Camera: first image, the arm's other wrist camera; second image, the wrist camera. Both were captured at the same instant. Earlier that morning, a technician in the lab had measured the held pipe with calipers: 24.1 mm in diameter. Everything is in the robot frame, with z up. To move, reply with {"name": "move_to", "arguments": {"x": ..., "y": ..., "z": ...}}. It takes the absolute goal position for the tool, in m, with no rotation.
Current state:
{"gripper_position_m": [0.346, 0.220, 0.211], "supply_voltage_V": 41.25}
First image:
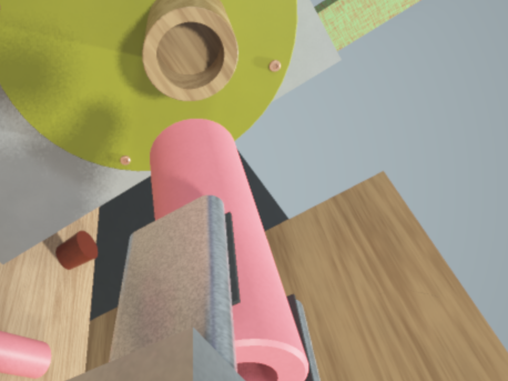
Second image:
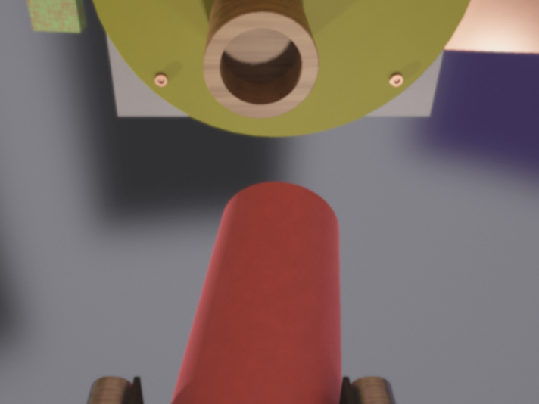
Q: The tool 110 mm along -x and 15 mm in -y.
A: {"name": "move_to", "arguments": {"x": 0.236, "y": 0.205, "z": 0.211}}
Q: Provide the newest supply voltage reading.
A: 41.25 V
